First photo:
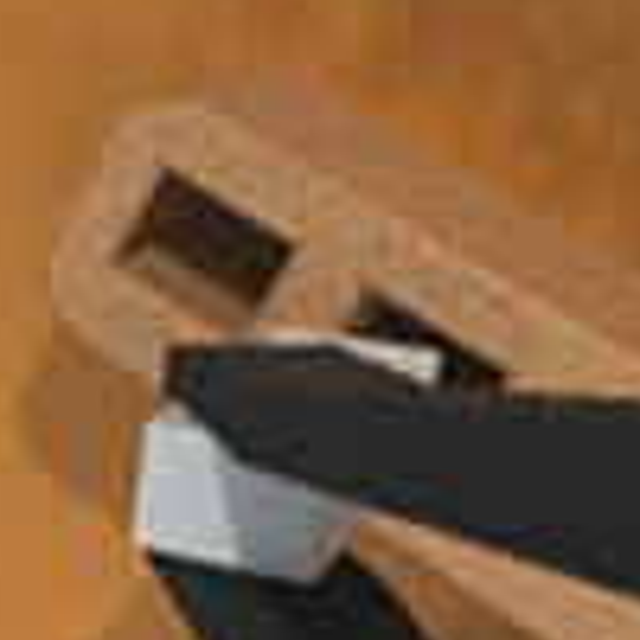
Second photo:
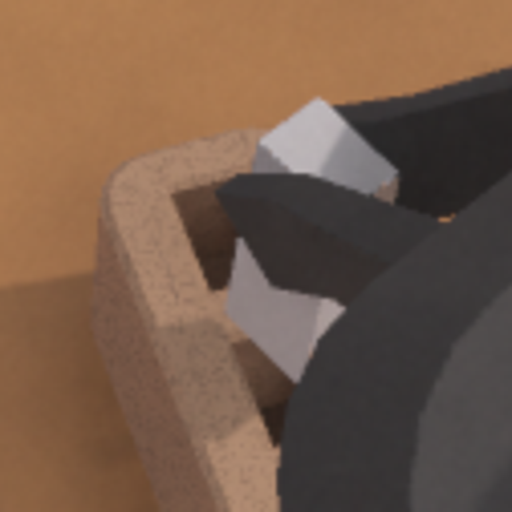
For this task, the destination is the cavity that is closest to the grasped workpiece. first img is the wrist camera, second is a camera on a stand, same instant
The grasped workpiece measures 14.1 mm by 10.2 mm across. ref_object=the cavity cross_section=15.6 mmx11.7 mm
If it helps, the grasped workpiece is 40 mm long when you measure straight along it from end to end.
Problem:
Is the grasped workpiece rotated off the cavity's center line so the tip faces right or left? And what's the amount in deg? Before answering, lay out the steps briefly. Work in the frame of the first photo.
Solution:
Tip at (354, 391)
30 mm back along its center line: (264, 469)
If it were straight, that would be at (256, 480)
The difference has a component of 7.3 px right
At about 12.35 px/mm, that's 7.3 / 12.35 = 0.6 mm
Its rear end leans asin(0.6 / 30) = 1° that way, so its tip points left
Final answer: 1° left
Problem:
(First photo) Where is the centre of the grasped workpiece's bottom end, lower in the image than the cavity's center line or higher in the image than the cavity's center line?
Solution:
Higher
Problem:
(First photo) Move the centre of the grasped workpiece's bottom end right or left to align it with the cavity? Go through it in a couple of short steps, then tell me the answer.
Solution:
Tip at (354, 391), cavity at (402, 383)
Gap along the axis ≈ 8.6 mm
Pushed straight in, it lands at (377, 370)
Its miss has a component of 26.2 px left
Scale that way ≈ 10.56 px/mm
Offset = 26.2 / 10.56 = 2.5 mm
Final answer: Right
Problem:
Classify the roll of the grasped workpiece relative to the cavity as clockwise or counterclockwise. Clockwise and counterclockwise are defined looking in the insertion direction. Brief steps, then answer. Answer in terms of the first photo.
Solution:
Across its tip, its midline runs from (279, 378) to (430, 405)
Matched to the cavity, that would run from (289, 352) to (419, 432)
So it's rolled about 23° counterclockwise
Final answer: Counterclockwise
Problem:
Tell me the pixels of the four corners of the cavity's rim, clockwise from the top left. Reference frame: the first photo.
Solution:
(363, 291), (508, 377), (440, 475), (302, 388)
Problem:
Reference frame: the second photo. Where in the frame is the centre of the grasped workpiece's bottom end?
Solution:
(291, 329)
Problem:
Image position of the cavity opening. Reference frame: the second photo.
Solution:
(296, 379)
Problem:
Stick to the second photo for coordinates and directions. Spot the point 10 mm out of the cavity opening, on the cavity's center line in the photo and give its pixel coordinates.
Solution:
(302, 340)
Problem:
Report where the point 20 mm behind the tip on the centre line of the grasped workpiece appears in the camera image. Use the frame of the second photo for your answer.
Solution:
(309, 245)
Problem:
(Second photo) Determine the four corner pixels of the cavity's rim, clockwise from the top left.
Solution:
(231, 340), (317, 316), (361, 420), (274, 444)
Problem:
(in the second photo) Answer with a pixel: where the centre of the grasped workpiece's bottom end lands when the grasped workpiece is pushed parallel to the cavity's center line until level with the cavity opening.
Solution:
(287, 362)
